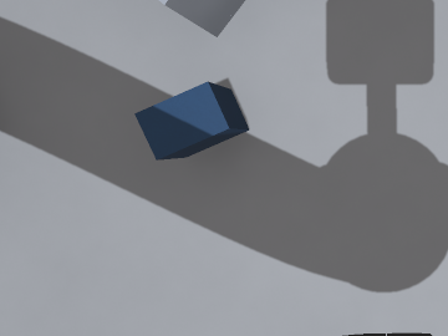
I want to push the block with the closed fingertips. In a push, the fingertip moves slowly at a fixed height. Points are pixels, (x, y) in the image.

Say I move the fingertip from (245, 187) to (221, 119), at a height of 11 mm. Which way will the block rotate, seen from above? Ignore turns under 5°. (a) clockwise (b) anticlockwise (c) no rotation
b

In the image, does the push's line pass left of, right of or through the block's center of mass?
Right of it

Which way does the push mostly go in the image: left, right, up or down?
up
